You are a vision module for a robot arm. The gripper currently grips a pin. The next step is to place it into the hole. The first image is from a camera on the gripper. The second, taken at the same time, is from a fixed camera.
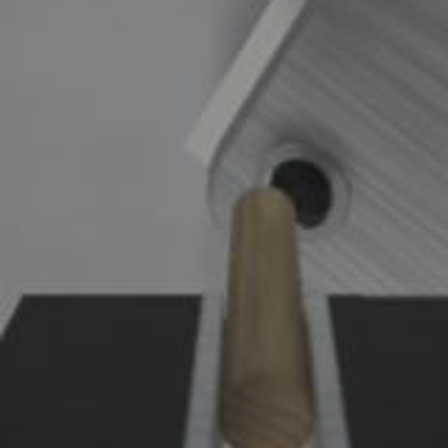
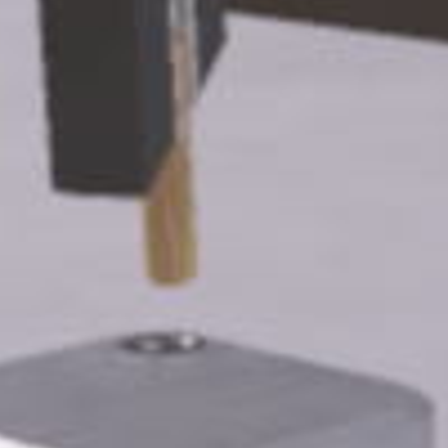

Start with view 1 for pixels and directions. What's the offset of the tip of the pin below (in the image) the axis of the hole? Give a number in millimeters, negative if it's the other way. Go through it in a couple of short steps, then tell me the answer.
Leading end at [263, 216], hole at [299, 192]
Gap along the axis ≈ 8.8 mm
Pushed straight in, it lands at [291, 185]
Its miss has a component of 6.2 px toward the top of the picture
Scale that way ≈ 9.31 px/mm
Offset = 6.2 / 9.31 = 0.7 mm
Answer: -0.7
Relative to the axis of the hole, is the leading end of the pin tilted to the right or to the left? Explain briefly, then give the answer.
Leading end at [263, 216]
30 mm back along its center line: [265, 385]
If it were straight, that would be at [121, 378]
The difference has a component of 137.8 px to the right
At about 13.4 px/mm, that's 137.8 / 13.4 = 10.3 mm
Its tail end leans asin(10.3 / 30) = 20° that way, so its leading end points to the left
Answer: left
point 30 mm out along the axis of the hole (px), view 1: [183, 329]
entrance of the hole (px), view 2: [162, 344]
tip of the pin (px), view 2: [172, 274]
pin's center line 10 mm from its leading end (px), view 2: [167, 207]
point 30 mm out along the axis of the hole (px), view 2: [169, 109]
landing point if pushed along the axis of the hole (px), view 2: [170, 342]
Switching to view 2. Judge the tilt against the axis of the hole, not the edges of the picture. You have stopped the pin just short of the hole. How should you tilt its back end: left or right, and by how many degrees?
Right, 4°
